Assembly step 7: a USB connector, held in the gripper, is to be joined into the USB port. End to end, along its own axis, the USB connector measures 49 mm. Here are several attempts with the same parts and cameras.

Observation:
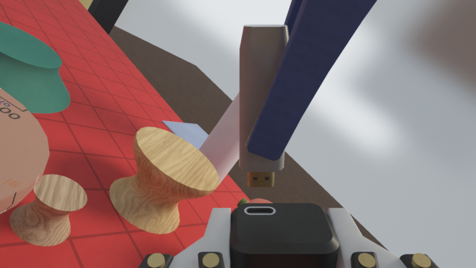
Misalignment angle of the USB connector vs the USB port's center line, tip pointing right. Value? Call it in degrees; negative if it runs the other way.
0.0
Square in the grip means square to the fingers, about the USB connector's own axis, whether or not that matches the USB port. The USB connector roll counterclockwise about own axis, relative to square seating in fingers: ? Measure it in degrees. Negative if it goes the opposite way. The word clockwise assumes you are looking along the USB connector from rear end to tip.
0.0
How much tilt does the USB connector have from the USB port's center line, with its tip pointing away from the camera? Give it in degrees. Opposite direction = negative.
0.0
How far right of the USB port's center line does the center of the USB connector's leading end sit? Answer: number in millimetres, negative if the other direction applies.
0.0
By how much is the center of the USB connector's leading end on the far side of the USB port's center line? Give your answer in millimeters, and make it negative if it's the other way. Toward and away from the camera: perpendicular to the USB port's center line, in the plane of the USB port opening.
0.0
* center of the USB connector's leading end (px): (260, 185)
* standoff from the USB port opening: 9.5 mm

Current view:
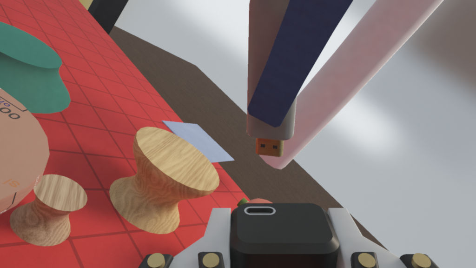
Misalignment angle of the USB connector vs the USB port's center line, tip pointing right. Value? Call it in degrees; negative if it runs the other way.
-0.5
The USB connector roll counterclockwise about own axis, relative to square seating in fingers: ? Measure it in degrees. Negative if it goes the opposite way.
+5.2
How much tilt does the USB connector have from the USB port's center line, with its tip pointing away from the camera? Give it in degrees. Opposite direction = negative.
+2.9
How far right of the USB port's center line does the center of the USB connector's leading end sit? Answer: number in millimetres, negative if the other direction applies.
+2.3
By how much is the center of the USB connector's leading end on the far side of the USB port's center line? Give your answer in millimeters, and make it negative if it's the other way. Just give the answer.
0.0
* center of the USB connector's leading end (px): (269, 154)
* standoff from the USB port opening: 20.7 mm

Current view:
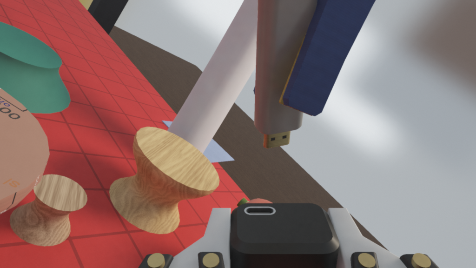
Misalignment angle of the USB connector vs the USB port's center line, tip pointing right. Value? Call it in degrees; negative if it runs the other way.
-1.1
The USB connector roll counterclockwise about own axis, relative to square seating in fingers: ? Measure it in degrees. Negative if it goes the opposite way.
-1.3
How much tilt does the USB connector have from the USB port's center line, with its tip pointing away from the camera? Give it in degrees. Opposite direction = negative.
+11.5
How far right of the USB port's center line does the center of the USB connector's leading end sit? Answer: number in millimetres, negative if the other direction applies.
+4.4
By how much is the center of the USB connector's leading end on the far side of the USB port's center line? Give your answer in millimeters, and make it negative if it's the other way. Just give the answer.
+0.7
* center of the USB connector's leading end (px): (276, 144)
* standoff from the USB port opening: 23.6 mm

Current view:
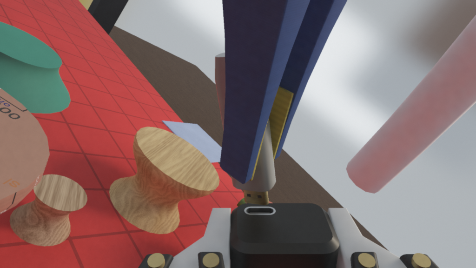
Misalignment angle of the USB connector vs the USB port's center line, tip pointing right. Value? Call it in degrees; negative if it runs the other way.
+7.8
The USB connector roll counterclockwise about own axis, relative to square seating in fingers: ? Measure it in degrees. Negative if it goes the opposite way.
+15.9
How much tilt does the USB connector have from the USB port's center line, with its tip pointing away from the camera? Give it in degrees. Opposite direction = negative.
+1.3
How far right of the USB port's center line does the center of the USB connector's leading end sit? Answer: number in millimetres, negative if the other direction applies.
-1.1
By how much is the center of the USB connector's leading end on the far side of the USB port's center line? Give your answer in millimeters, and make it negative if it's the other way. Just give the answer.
+0.8
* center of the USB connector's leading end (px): (256, 202)
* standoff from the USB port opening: 2.7 mm

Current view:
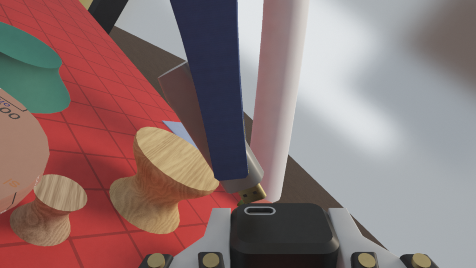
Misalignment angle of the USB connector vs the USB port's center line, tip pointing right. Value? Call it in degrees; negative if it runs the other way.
+28.7
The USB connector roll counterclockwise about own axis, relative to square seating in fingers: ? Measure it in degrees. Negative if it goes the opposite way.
-15.2
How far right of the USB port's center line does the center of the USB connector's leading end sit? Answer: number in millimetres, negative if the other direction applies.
-1.5
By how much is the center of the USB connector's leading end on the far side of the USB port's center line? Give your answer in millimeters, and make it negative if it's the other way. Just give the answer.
+0.3
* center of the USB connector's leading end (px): (255, 199)
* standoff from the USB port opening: 4.1 mm

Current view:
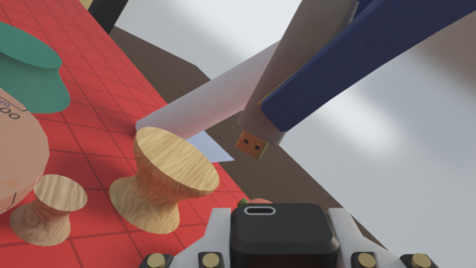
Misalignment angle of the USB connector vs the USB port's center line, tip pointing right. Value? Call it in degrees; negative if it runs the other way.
-26.5
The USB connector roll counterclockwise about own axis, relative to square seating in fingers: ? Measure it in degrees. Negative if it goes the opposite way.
-12.5
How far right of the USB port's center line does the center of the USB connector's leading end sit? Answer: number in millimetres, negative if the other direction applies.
-4.3
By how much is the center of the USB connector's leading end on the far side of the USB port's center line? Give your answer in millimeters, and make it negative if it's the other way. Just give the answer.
-3.4
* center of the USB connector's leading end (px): (247, 152)
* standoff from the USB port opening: 22.7 mm

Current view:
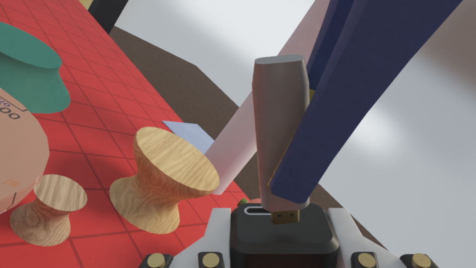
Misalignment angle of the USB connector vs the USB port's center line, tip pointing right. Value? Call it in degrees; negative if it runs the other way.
+4.9
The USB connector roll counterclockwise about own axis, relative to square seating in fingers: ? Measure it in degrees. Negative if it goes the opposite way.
-0.2
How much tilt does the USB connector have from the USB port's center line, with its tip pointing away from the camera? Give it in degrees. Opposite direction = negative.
+4.0
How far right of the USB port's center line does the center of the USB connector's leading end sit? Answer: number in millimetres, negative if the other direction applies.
+8.1
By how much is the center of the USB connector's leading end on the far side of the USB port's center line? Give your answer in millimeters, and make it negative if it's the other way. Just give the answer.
-9.2
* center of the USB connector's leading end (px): (285, 221)
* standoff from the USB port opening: 3.3 mm

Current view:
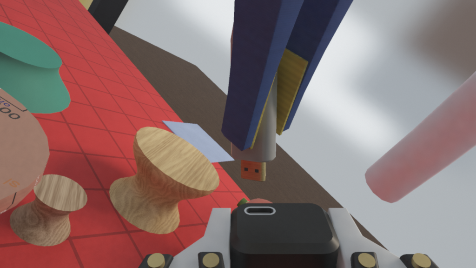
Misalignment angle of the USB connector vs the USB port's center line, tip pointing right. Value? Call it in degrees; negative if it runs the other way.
+0.8
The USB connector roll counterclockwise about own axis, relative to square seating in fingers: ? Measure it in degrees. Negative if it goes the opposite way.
+18.9
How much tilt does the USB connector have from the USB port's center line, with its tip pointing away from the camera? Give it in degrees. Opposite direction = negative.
-11.0
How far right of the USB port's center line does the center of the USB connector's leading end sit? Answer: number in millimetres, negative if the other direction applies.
-2.5
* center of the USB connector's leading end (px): (253, 179)
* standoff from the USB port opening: 11.9 mm
